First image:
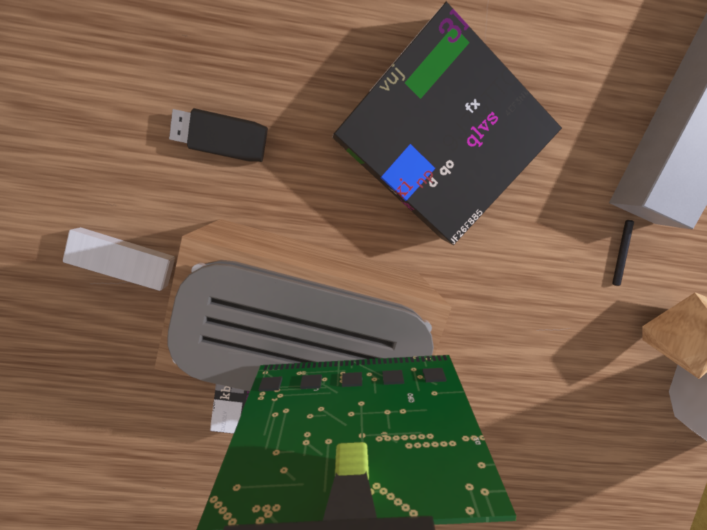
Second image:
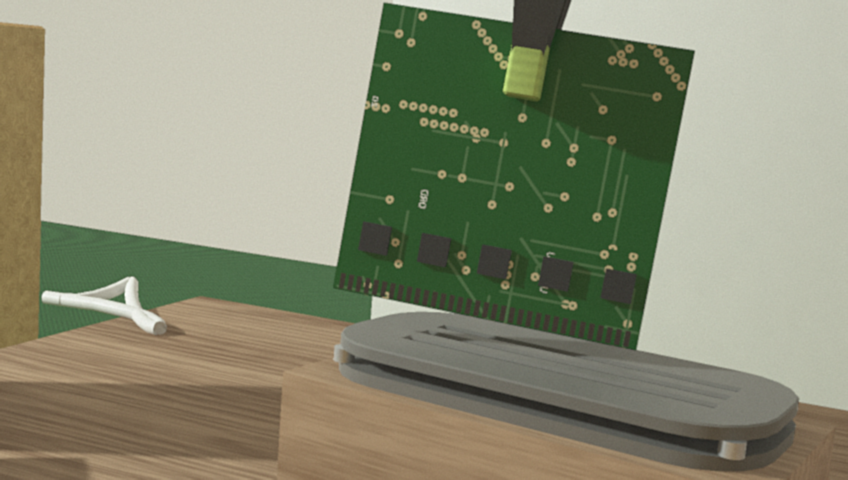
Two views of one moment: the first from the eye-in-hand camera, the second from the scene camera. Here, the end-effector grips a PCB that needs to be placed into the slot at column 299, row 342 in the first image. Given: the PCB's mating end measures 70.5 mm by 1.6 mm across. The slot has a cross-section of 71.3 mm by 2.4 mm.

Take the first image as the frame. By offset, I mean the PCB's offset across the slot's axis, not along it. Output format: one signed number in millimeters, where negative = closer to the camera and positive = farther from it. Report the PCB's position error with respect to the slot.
5.9

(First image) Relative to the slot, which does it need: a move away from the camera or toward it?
toward

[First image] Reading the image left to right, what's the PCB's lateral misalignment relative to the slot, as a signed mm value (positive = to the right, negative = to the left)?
+20.4 mm

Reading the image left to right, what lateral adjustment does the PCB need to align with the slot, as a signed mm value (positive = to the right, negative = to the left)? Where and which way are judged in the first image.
-20.4 mm

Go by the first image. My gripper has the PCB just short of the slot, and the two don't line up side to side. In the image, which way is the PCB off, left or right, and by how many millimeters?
Right, 20.4 mm

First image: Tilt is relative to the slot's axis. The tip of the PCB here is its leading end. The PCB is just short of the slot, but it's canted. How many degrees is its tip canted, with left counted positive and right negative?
-4.6°

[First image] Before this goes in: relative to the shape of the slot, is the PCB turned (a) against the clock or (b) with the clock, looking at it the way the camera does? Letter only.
a

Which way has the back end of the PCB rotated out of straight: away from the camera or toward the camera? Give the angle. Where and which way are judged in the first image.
Away from the camera, 6.3°

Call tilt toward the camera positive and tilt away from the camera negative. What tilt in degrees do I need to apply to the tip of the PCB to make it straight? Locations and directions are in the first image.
-6.3°
